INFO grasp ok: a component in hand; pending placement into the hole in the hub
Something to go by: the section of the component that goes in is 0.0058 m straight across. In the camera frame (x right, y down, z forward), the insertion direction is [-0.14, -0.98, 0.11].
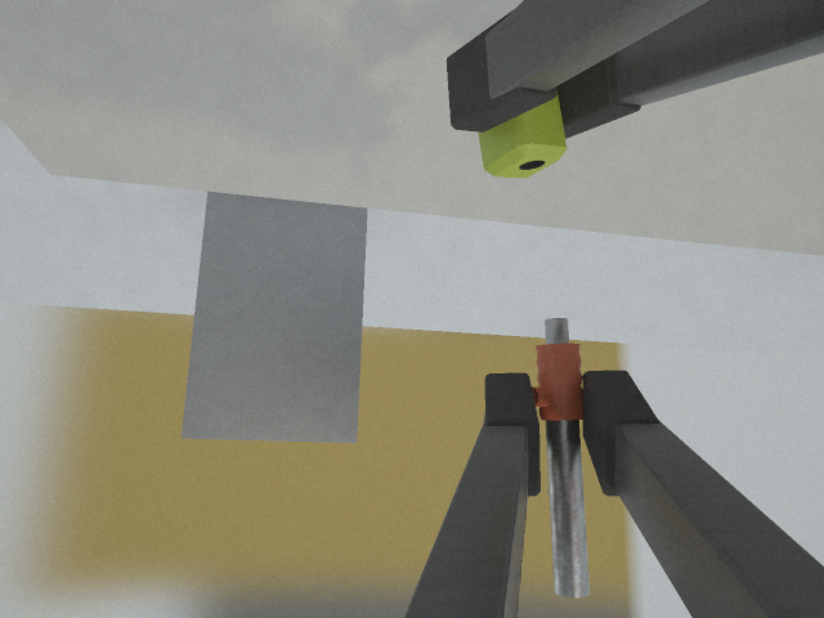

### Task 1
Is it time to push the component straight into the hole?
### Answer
Not yet. Swing the component's tail end 6.0° right and 3.6° farther from the camera, pivoting on its tip. Shift the component 3.9 mm closer to the camera. Then slide it straight in.
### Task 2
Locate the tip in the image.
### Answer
[556, 319]
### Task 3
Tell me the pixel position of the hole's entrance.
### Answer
[532, 165]
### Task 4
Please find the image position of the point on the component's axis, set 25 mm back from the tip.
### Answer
[561, 419]
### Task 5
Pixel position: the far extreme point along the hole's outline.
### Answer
[532, 169]
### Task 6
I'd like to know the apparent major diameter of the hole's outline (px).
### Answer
25
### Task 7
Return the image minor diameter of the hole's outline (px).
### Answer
8
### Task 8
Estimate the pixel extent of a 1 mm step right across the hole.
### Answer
4.0
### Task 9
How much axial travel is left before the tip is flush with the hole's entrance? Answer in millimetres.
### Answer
39.6 mm
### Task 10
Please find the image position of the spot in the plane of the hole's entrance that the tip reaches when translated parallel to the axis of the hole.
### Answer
[531, 170]
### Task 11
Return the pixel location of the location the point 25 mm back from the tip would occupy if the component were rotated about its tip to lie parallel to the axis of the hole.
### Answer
[572, 418]
